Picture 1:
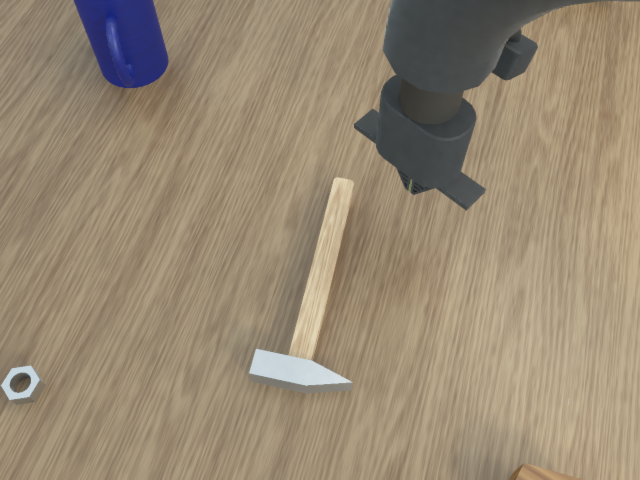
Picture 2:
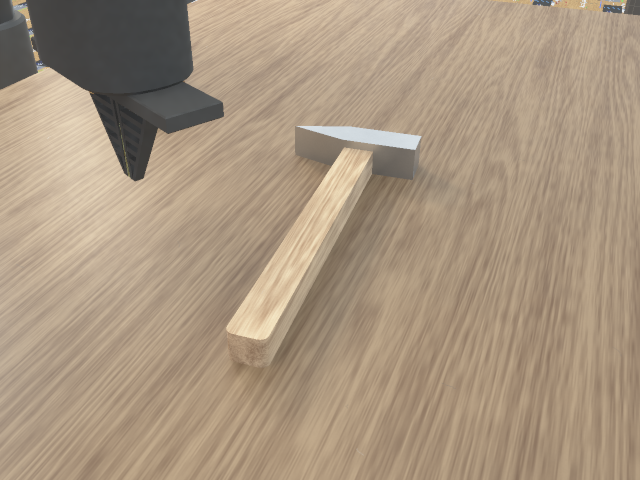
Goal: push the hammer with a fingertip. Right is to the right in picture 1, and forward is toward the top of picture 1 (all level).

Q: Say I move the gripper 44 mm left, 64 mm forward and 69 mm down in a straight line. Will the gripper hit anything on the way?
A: Yes.
